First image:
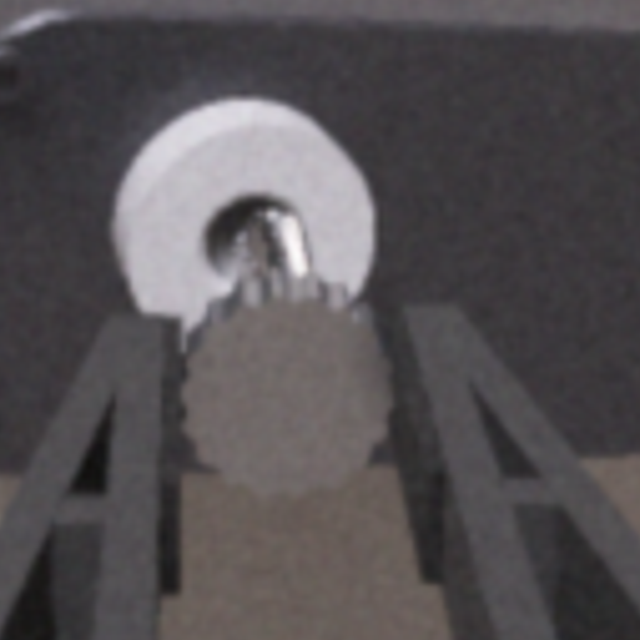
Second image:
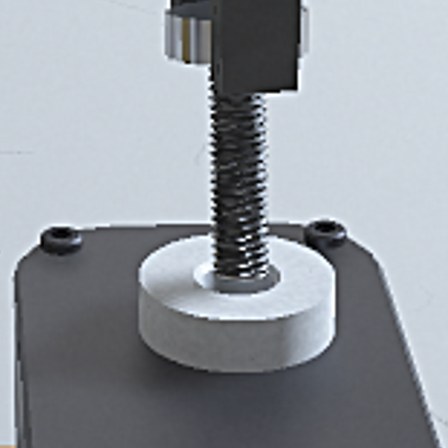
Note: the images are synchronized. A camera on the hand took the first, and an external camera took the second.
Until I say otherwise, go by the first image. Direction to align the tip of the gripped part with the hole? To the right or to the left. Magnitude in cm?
Left, 0.13 cm

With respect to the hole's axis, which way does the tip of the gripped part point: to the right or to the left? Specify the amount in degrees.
Right, 13 degrees

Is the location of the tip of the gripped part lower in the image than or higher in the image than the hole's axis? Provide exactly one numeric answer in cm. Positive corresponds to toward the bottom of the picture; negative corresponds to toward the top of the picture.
0.00
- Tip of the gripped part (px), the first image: [271, 245]
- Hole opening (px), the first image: [253, 244]
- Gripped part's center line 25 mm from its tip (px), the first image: [286, 381]
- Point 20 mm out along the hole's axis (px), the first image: [323, 346]
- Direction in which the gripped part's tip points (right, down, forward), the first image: [-0.11, -0.17, 0.98]
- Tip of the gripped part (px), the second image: [240, 274]
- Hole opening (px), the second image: [237, 275]
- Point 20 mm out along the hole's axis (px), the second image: [241, 95]
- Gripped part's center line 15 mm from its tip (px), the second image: [238, 130]
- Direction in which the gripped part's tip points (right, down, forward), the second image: [0.04, 0.98, 0.22]
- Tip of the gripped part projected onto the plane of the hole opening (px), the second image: [240, 281]
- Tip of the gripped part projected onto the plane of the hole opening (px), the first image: [269, 242]
